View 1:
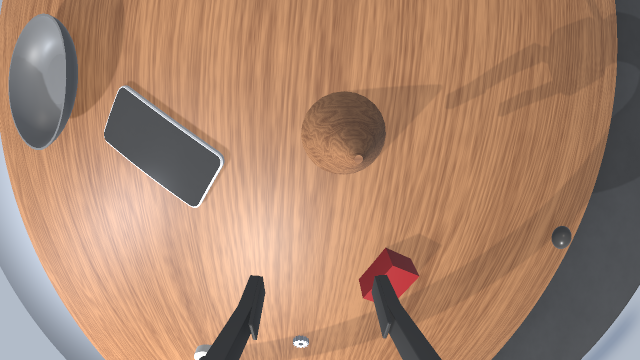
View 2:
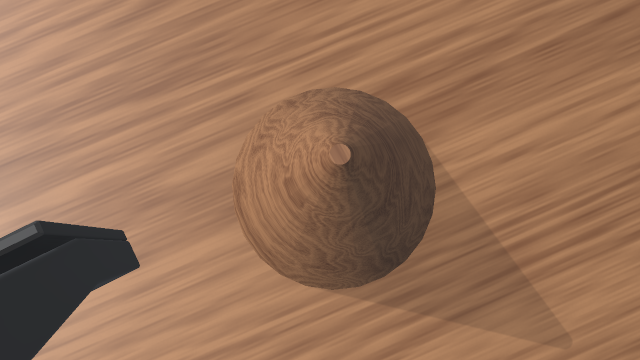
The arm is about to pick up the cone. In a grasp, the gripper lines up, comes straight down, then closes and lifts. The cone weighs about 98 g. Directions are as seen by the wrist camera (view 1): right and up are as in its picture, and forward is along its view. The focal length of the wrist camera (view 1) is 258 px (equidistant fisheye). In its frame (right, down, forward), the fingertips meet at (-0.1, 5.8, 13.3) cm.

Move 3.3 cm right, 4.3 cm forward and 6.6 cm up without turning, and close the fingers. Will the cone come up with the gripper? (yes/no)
no

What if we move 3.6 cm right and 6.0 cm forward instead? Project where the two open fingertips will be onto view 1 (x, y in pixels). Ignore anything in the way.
(326, 255) and (401, 252)

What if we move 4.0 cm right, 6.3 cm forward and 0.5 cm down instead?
(331, 259) and (404, 256)

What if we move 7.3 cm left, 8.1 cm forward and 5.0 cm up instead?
(203, 188) and (268, 189)

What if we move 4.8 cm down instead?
(270, 352) and (367, 350)

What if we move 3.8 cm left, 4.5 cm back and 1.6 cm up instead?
(156, 279) and (297, 293)

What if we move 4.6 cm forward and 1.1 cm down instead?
(277, 273) and (360, 273)

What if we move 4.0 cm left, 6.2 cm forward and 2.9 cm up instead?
(230, 216) and (306, 218)
